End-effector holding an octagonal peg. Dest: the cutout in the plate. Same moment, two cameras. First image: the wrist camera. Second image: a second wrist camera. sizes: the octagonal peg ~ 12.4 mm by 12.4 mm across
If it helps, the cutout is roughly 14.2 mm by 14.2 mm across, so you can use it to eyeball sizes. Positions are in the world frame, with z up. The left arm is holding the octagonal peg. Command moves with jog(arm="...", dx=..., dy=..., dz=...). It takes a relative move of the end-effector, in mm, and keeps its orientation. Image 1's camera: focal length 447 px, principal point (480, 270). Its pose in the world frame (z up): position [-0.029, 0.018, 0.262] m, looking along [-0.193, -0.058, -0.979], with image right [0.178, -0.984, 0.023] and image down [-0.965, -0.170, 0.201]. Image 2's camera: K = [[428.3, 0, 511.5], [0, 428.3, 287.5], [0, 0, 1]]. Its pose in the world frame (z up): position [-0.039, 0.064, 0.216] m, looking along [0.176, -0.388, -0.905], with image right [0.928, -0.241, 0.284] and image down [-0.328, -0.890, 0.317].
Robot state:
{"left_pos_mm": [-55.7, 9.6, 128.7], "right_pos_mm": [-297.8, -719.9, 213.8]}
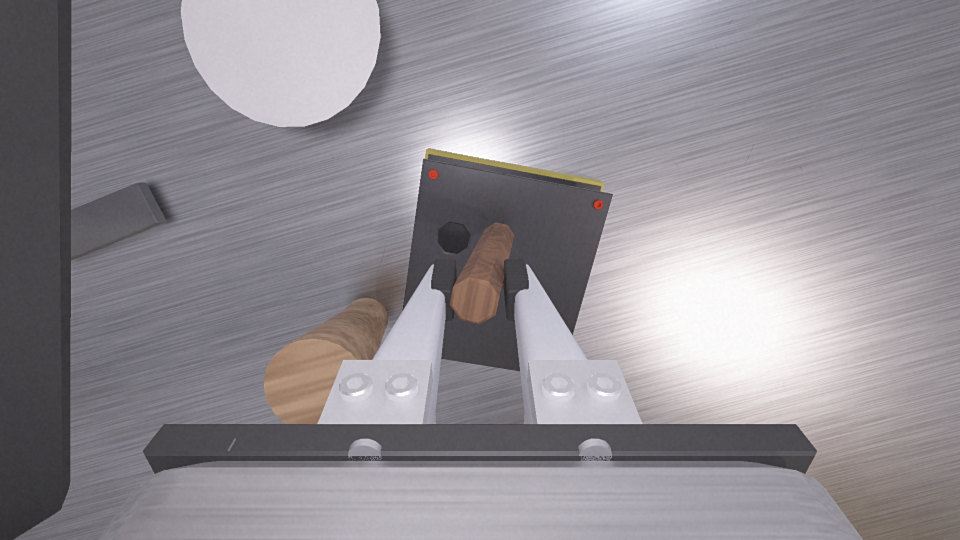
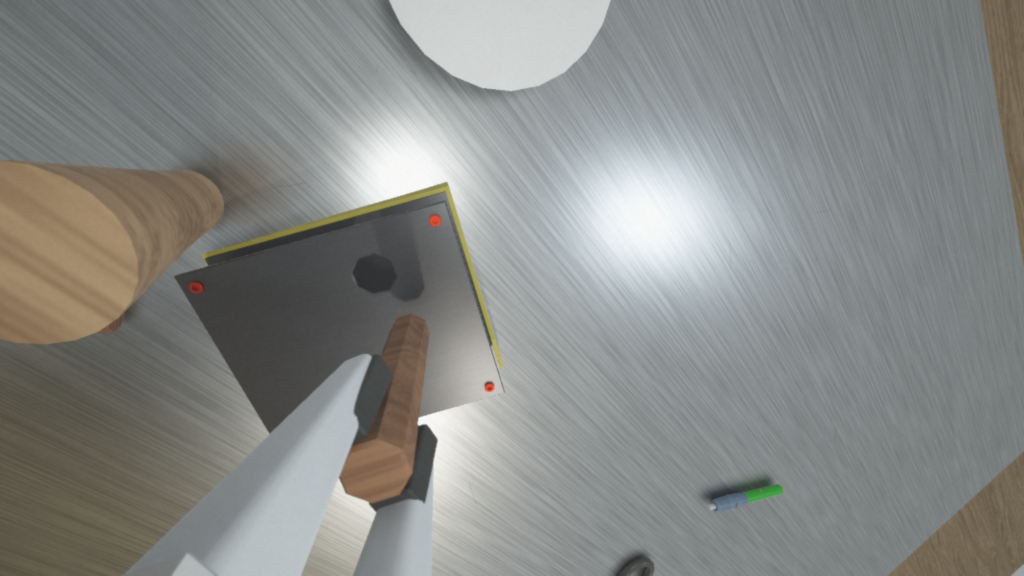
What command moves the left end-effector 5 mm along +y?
jog(arm="left", dx=0.0, dy=5.0, dz=0.0)
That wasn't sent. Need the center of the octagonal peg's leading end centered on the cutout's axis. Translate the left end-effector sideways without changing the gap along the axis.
jog(arm="left", dx=-8.4, dy=18.9, dz=-1.3)
